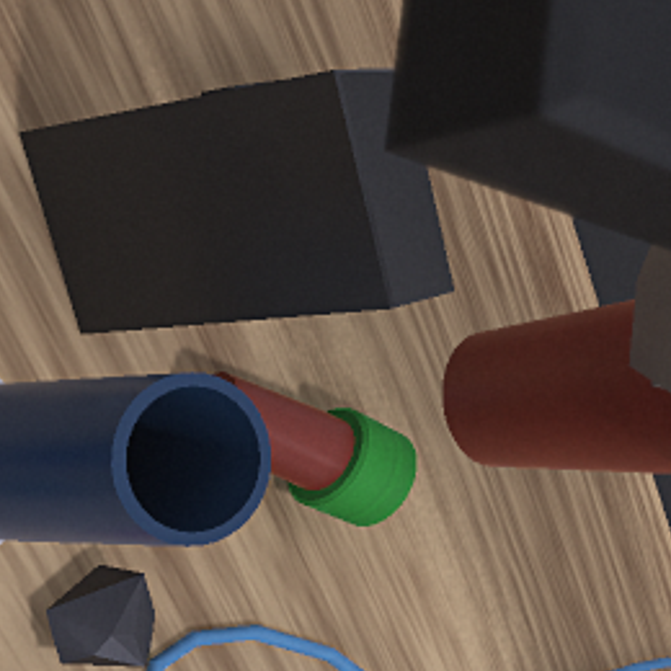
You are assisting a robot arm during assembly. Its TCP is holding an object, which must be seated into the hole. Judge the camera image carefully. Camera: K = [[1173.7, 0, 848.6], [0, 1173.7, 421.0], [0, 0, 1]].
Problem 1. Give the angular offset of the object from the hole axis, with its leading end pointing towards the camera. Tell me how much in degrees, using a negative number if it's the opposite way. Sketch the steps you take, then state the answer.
If it were straight, the object would be seen about 49° from end-on
It's seen about 49° from end-on
Its tail end leans 49 - 49 = 0°
Answer: 0
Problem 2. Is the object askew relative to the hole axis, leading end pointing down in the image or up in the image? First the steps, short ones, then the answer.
Leading end at (490, 399)
10 mm back along its center line: (573, 392)
If it were straight, that would be at (573, 396)
The difference has a component of 3.8 px up in the image
At about 10.5 px/mm, that's 3.8 / 10.5 = 0.4 mm
Its tail end leans asin(0.4 / 10) = 2° that way, so its leading end points down in the image
Answer: down
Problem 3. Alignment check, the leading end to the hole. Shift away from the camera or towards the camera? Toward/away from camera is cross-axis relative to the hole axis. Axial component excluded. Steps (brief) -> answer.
Leading end at (490, 399), hole at (196, 459)
Gap along the axis ≈ 48.0 mm
Pushed straight in, it lands at (164, 411)
Its miss has a component of 31.4 px towards the camera
Scale that way ≈ 7.94 px/mm
Offset = 31.4 / 7.94 = 4.0 mm
Answer: away
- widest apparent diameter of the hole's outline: 146 px
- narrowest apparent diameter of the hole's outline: 133 px
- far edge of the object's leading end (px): (534, 399)
